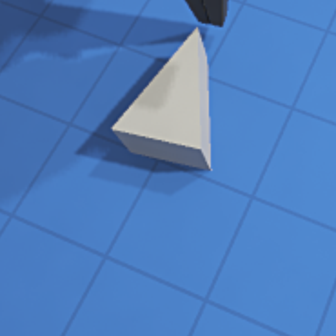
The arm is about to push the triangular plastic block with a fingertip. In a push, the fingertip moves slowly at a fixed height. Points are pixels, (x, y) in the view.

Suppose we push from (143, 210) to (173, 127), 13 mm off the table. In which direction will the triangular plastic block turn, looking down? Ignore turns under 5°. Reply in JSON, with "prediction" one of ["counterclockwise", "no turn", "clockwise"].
{"prediction": "no turn"}
